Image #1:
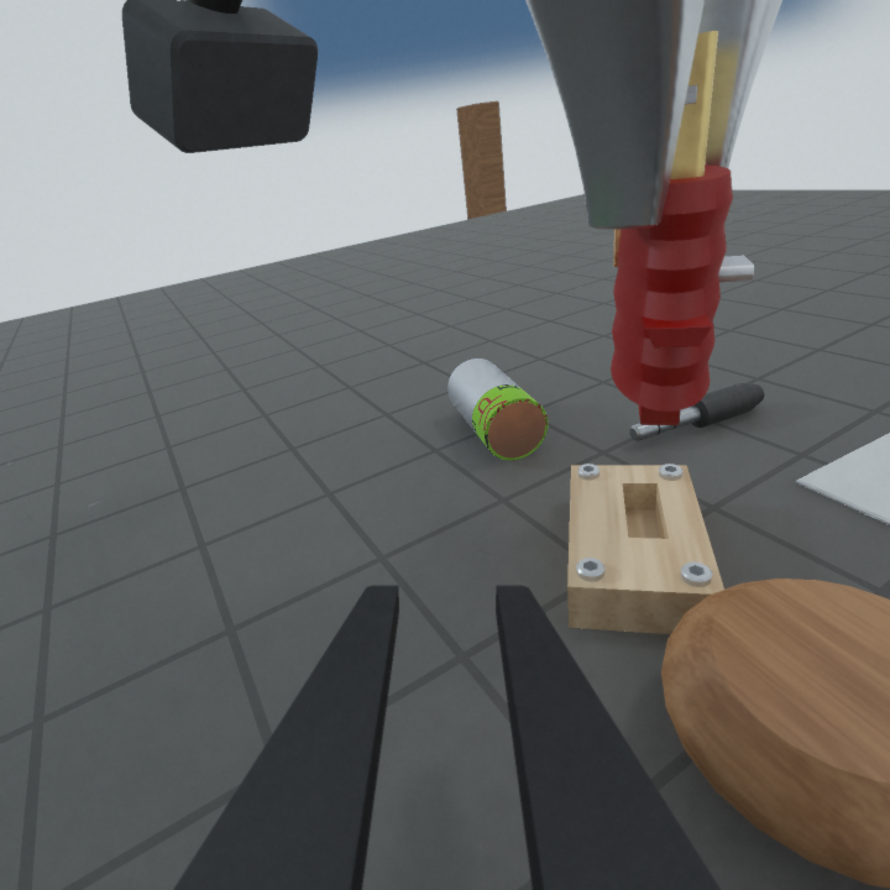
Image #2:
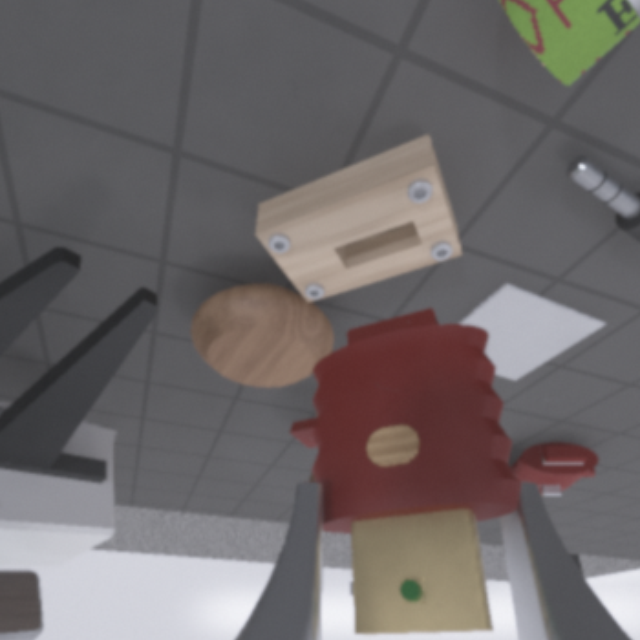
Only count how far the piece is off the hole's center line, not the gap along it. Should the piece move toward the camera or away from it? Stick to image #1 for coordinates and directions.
toward

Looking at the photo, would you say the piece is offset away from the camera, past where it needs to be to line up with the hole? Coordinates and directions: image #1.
Yes

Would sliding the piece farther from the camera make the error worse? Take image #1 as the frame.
Yes

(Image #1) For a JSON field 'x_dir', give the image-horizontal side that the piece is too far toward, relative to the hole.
right

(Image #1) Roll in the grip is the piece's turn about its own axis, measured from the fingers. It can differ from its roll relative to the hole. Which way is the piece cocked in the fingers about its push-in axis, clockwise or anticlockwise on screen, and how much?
anticlockwise, 22°

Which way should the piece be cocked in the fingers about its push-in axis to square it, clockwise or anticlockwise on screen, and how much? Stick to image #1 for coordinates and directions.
clockwise, 22°

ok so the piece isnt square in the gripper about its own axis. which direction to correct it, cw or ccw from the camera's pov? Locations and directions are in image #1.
cw
